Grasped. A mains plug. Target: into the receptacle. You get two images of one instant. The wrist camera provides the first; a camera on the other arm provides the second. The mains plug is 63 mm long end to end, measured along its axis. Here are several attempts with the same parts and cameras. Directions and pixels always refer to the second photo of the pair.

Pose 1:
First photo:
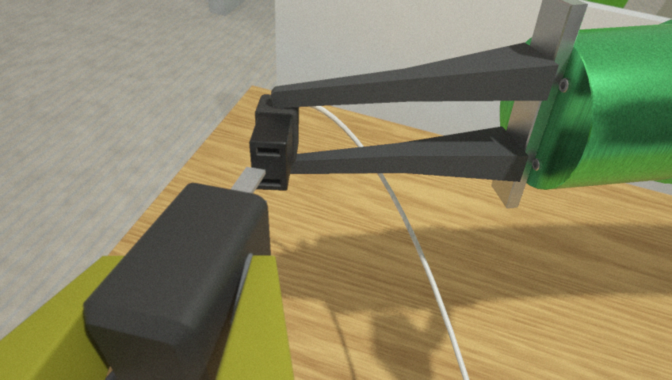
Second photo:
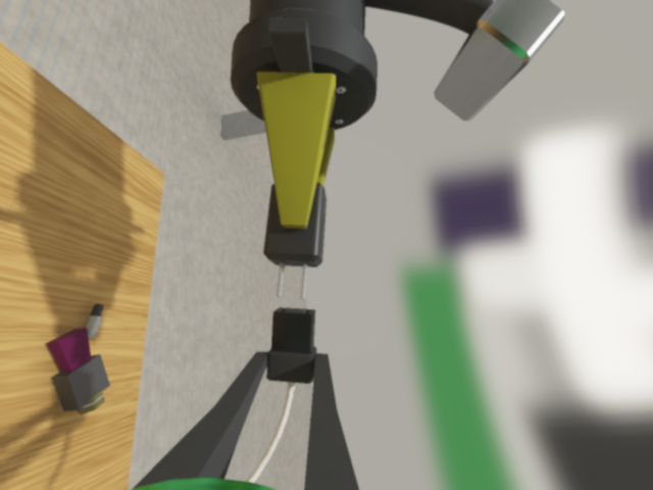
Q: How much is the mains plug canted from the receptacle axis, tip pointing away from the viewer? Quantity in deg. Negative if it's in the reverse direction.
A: -12
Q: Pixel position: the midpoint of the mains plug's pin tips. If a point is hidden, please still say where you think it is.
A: [290, 297]
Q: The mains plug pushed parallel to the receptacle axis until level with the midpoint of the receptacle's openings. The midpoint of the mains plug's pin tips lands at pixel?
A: [290, 308]

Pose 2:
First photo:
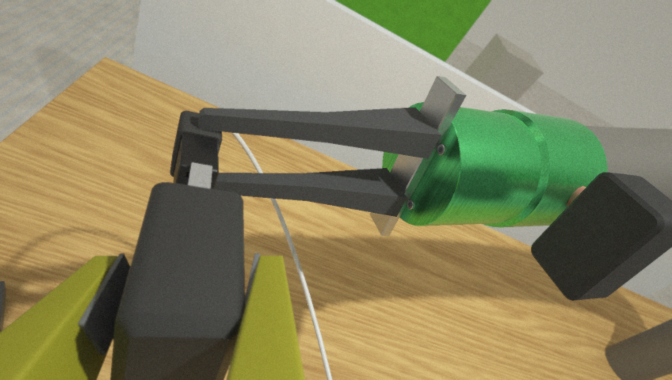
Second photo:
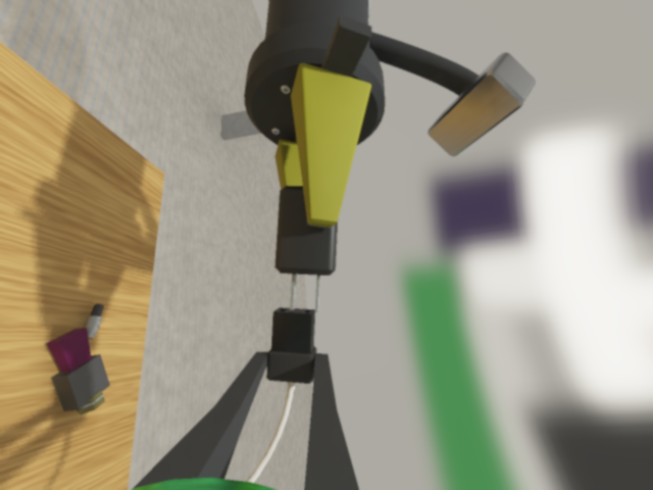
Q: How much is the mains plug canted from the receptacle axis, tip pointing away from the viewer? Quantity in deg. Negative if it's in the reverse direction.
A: -3
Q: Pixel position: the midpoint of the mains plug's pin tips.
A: [304, 310]
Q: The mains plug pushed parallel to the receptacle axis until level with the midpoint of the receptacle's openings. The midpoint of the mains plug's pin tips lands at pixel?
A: [304, 311]

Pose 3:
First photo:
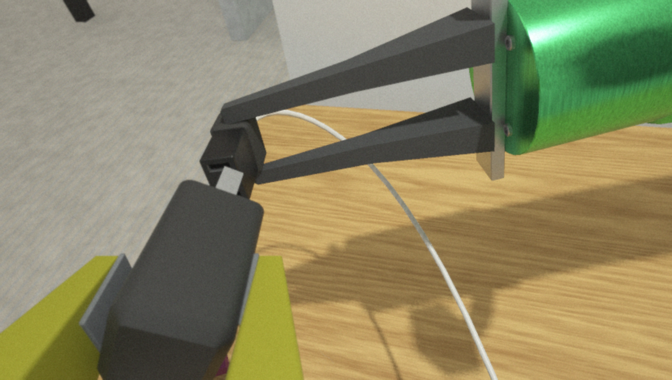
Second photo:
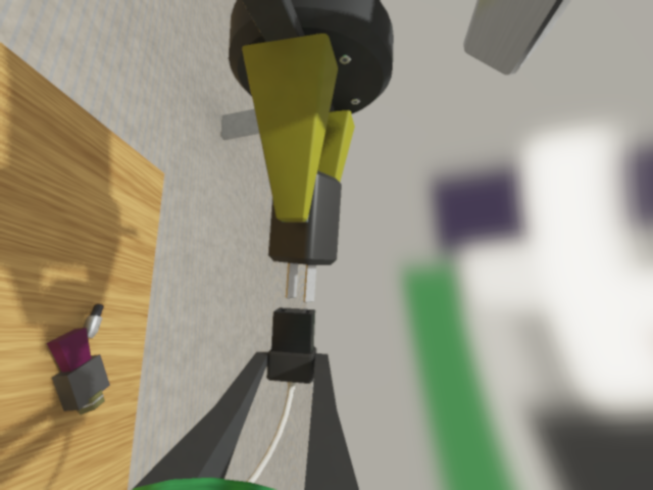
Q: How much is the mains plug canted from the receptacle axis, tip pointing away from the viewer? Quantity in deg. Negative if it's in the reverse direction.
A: 1
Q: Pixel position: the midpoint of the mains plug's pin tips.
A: [299, 300]
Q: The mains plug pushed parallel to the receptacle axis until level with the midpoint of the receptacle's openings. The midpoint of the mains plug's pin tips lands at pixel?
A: [298, 311]

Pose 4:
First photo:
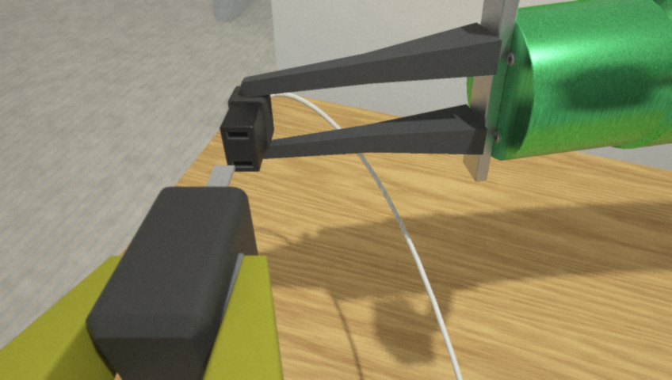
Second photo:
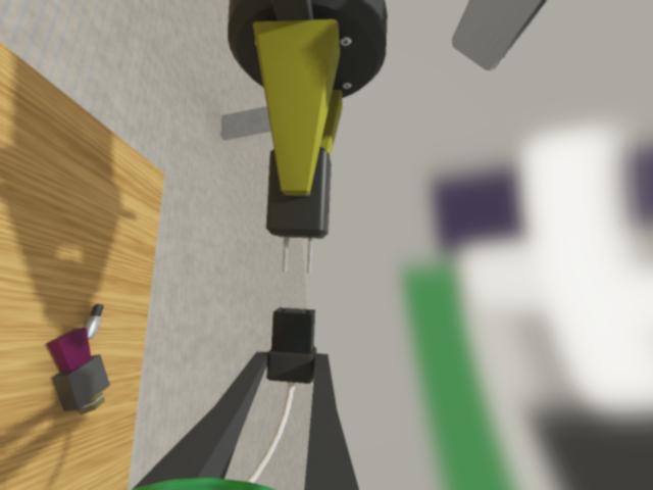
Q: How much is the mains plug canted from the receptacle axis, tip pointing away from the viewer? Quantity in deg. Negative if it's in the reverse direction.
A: 0
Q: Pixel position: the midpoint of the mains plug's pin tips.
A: [296, 272]
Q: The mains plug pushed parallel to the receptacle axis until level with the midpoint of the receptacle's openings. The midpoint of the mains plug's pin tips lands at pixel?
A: [294, 310]
